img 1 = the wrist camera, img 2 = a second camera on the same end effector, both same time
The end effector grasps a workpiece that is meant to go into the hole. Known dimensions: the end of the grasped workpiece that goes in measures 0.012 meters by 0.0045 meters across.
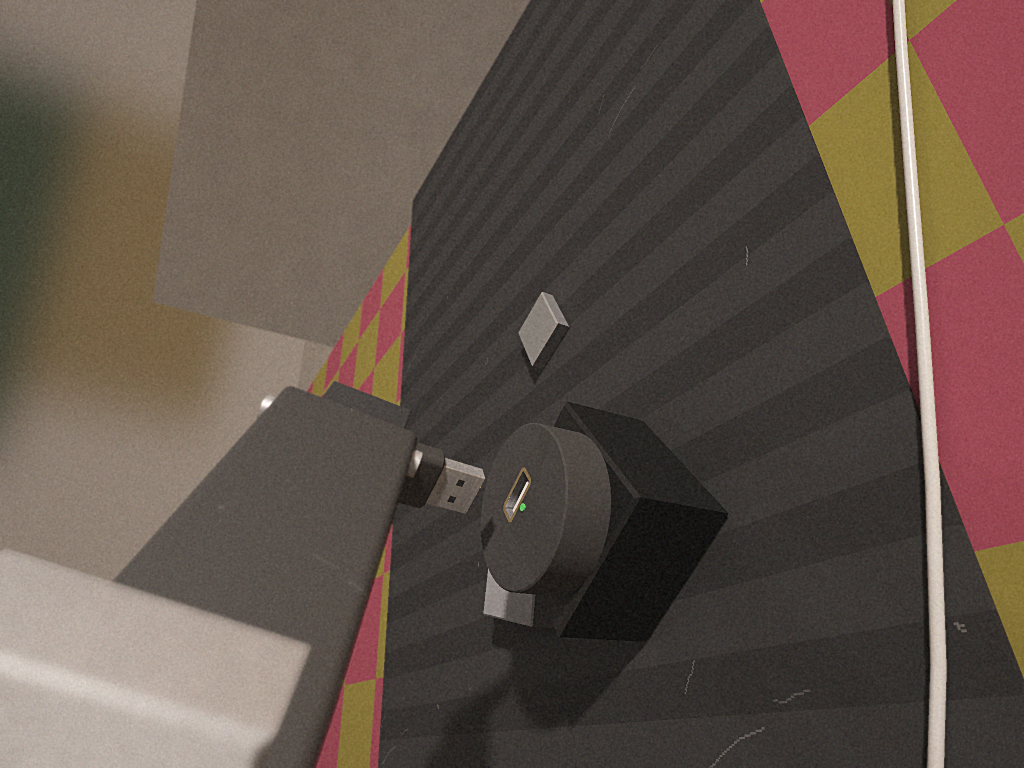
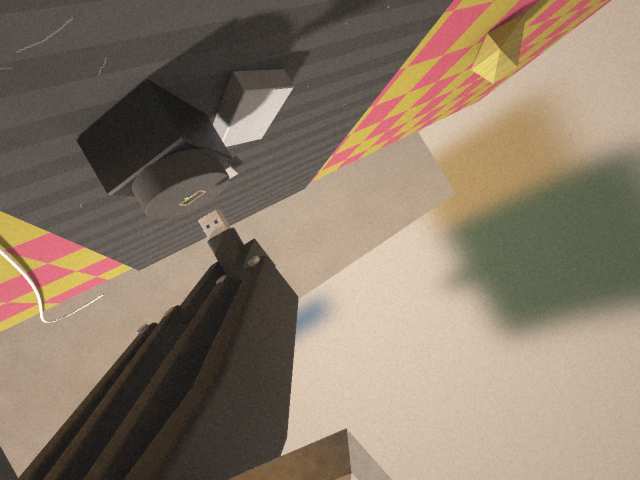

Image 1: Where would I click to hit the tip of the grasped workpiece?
[474, 491]

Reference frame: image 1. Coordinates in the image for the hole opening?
[516, 494]

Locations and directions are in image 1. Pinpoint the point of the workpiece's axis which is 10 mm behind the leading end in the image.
[439, 481]

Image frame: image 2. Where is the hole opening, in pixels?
[192, 198]

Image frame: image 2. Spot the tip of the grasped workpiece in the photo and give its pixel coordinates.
[208, 214]

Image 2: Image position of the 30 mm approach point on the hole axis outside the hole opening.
[221, 247]

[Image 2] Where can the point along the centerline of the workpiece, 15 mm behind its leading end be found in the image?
[223, 239]

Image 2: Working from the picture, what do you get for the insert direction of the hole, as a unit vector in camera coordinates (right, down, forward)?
[-0.51, -0.86, 0.02]

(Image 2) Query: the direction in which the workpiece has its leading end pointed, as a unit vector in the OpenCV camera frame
[-0.48, -0.87, -0.09]

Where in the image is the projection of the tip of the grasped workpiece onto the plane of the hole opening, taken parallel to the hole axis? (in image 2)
[197, 195]

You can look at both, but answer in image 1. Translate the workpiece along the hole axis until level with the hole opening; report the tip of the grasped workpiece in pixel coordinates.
[511, 497]

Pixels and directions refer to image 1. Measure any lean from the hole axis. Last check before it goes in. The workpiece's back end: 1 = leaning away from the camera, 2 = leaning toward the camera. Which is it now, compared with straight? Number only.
1

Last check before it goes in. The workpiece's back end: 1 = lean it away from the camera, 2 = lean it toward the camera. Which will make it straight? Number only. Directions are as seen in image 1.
2

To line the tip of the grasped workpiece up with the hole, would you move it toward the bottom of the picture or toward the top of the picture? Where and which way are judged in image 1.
Up

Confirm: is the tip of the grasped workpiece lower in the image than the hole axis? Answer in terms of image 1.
Yes

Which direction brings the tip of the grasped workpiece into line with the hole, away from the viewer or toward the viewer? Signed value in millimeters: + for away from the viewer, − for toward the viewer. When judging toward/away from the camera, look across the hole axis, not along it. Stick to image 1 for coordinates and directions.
-2.6

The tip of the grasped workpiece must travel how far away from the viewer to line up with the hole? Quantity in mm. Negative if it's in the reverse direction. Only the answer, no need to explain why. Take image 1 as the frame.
-2.6

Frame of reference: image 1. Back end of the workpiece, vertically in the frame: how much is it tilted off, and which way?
6°, up

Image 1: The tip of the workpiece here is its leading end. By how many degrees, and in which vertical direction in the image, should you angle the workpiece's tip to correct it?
6° up
